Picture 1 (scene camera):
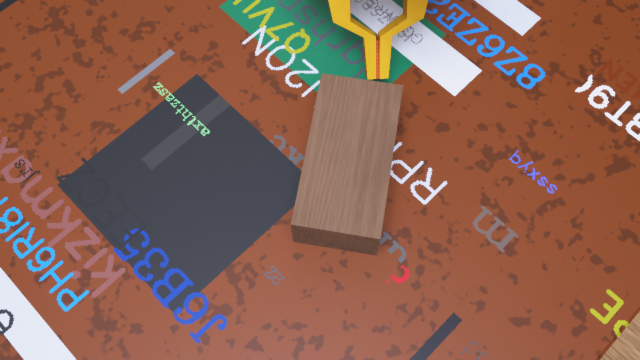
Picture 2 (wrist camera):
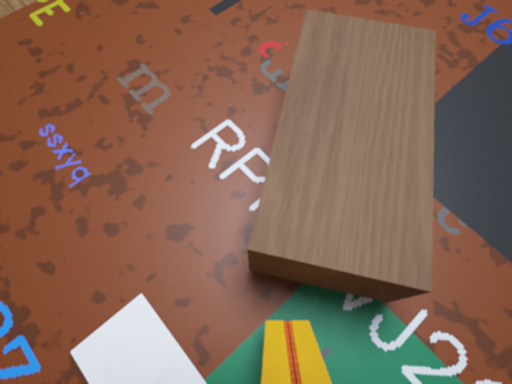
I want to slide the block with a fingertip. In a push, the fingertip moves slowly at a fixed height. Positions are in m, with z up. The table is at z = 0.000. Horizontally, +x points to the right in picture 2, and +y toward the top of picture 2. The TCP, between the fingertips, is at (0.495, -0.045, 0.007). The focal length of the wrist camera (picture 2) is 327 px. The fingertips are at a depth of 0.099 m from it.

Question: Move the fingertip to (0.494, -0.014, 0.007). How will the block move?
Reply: It slides, and turns clockwise by about 5° (seen from above).
